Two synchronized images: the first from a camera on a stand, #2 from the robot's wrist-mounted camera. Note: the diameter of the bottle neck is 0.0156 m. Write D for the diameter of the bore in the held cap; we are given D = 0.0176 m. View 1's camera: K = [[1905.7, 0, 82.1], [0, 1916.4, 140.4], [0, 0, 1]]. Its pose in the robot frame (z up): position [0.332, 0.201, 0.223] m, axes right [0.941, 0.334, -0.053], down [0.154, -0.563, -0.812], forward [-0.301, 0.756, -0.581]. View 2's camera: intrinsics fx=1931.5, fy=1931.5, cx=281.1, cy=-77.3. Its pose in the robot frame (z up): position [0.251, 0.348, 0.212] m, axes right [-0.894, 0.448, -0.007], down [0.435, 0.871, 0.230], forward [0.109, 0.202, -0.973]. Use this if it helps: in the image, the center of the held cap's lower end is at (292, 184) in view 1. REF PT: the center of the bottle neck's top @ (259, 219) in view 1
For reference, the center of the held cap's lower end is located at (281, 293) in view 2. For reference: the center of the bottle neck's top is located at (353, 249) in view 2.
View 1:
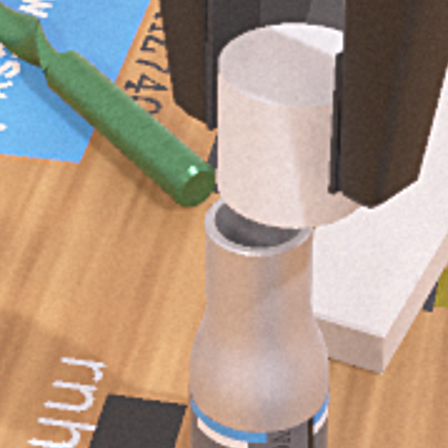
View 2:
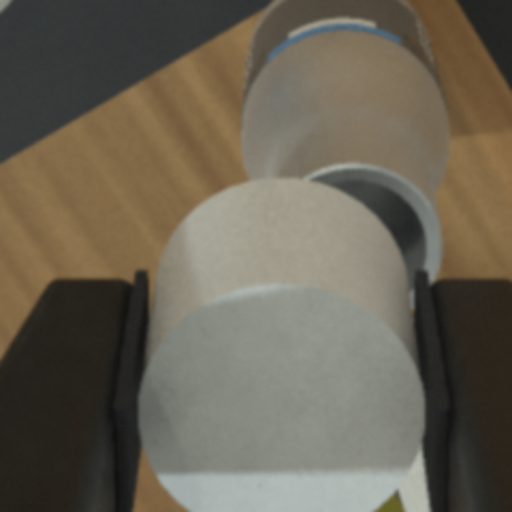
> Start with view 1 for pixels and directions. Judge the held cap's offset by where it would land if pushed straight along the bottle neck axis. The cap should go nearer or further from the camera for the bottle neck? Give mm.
Further, 4 mm.

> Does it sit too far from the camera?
No.

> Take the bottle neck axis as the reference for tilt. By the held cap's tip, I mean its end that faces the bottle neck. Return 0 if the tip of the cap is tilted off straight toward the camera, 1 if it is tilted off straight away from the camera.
0

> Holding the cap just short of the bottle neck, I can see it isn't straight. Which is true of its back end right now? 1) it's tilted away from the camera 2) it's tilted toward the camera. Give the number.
1

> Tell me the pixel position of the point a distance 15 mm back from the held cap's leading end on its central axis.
(296, 92)

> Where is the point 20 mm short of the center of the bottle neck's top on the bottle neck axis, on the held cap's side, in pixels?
(259, 104)

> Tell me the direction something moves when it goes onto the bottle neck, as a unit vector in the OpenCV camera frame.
[0.05, 0.81, 0.58]

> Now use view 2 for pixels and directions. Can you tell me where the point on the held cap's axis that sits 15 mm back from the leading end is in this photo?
(281, 384)

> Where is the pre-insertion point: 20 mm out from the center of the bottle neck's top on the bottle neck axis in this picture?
(361, 351)

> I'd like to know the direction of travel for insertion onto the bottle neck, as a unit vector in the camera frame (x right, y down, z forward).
[0.01, -0.23, 0.97]

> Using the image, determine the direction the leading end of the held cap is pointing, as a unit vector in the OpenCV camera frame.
[0.00, -0.27, 0.96]

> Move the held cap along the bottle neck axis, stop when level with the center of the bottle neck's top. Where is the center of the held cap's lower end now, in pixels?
(282, 248)

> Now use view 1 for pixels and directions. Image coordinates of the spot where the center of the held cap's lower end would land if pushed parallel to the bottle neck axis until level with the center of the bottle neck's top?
(292, 238)

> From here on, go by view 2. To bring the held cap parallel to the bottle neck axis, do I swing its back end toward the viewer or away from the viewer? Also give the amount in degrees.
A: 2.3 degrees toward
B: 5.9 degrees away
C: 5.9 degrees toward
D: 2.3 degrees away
A

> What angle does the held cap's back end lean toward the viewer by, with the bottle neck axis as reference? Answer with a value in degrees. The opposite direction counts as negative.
-2.3
